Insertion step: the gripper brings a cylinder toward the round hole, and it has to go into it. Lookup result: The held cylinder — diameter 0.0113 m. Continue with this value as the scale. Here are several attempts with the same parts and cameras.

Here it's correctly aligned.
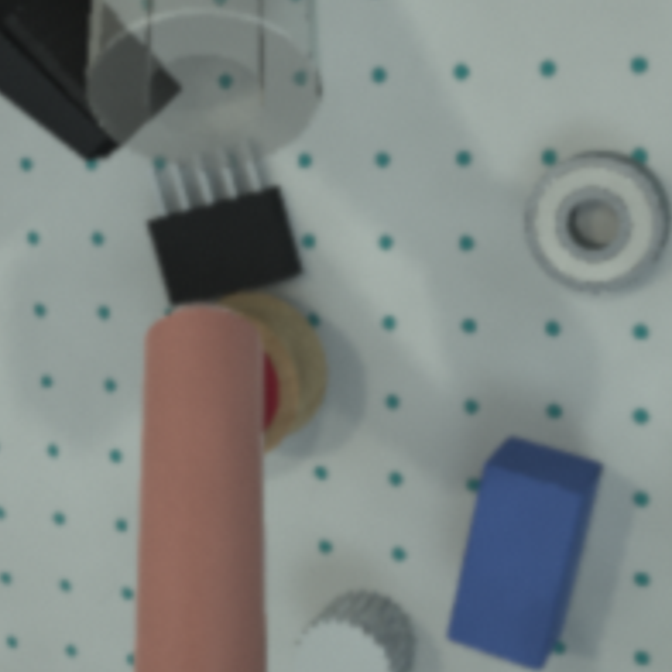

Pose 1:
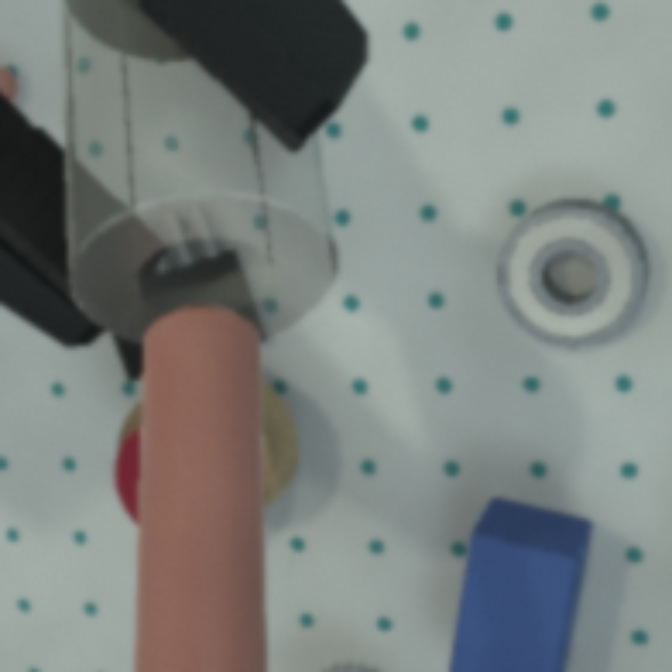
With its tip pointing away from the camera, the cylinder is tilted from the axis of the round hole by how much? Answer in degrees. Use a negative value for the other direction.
0
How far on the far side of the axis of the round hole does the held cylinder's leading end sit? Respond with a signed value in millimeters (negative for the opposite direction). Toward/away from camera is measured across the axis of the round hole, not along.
+6.5
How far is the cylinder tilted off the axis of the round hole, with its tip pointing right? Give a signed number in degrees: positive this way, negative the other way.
+5
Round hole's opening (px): (204, 279)

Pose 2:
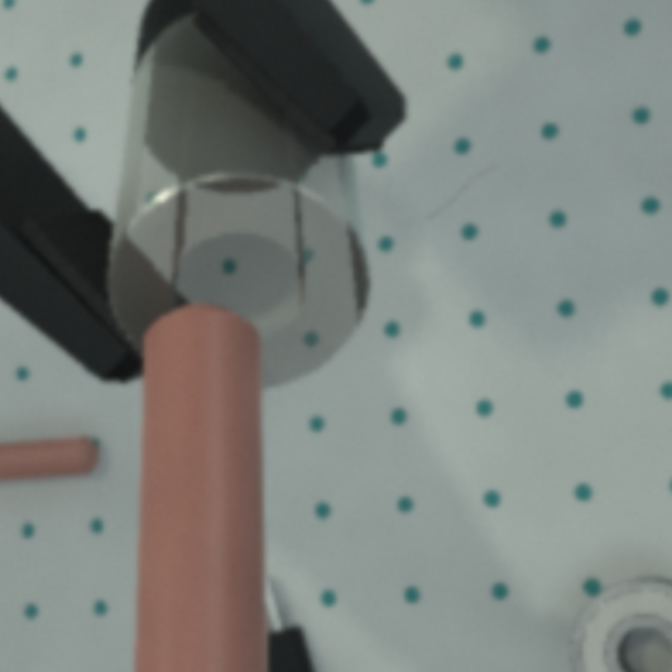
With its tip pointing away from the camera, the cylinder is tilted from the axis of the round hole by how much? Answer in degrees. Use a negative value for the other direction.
-21
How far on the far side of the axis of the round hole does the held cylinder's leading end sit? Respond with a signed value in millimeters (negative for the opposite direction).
+3.2
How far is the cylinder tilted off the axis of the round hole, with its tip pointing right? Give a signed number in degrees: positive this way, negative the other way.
-1
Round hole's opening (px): (238, 289)

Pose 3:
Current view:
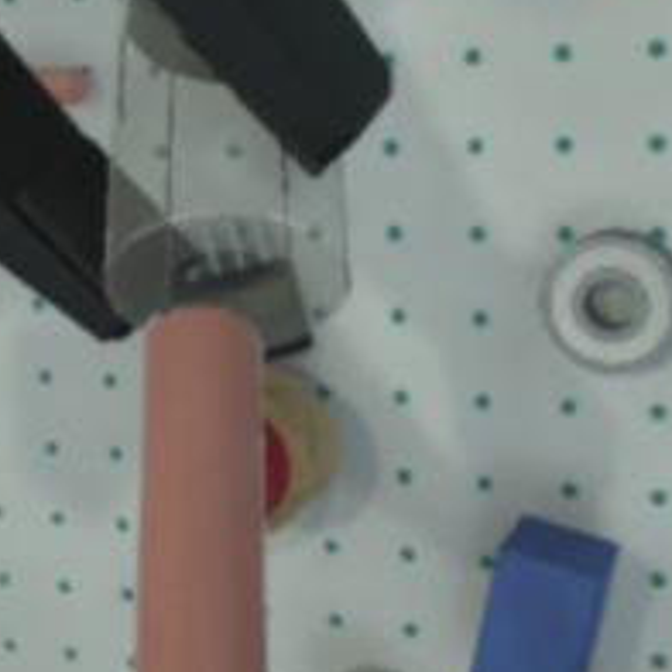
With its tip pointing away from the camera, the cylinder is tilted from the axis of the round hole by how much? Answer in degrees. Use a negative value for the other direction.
0
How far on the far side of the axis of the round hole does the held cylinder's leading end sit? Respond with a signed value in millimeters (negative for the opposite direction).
-5.2
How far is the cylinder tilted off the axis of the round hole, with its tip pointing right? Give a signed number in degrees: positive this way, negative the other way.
0
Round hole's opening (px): (227, 287)

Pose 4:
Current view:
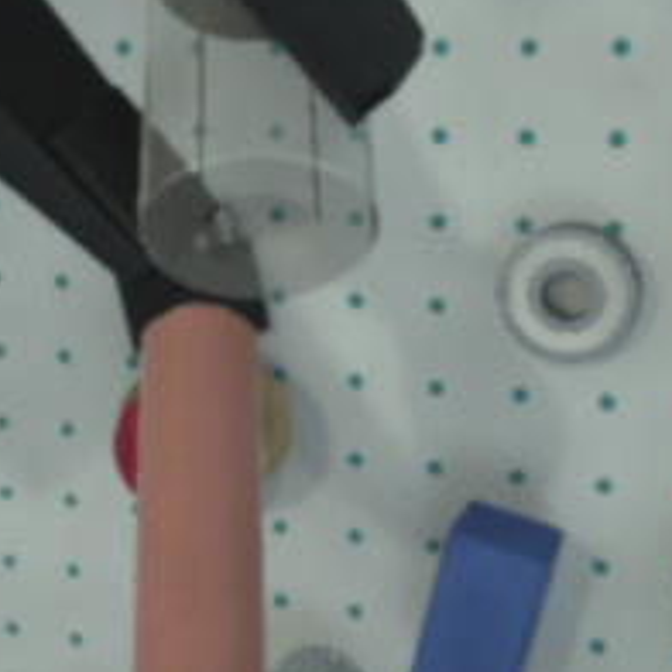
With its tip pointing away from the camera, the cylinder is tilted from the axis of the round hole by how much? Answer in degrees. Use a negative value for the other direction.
0
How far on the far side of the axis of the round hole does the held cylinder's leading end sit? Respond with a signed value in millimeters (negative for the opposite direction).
-5.2
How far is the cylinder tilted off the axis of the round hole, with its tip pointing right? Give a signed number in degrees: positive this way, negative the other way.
0
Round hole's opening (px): (258, 232)

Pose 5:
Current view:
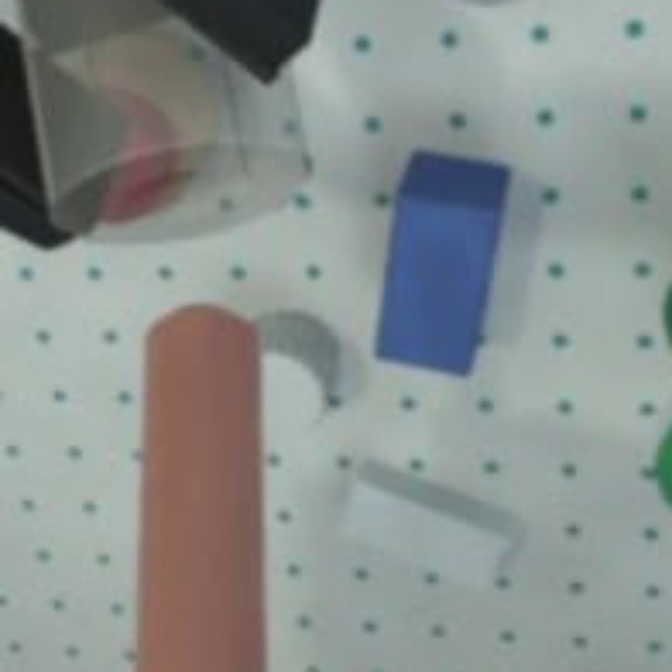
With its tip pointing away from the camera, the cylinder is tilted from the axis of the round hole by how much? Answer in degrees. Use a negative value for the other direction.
+18
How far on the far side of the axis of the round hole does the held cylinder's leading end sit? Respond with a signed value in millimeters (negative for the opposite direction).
+6.2
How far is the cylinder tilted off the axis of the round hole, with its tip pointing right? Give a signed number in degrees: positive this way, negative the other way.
+9
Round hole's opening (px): (183, 197)

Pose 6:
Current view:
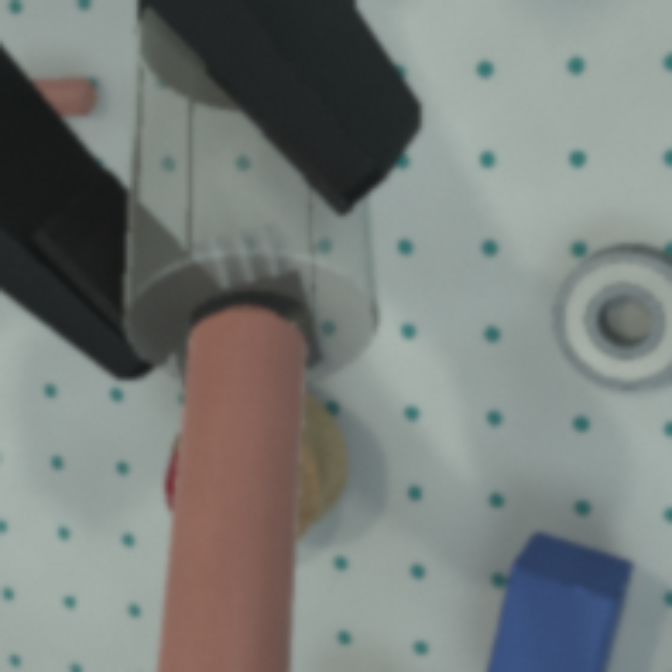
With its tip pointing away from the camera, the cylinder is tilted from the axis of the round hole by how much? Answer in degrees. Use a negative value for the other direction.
0
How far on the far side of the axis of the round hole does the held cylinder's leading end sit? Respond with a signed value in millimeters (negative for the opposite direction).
-3.2
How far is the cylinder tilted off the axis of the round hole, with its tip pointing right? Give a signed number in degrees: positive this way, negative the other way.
+4
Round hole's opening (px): (251, 327)
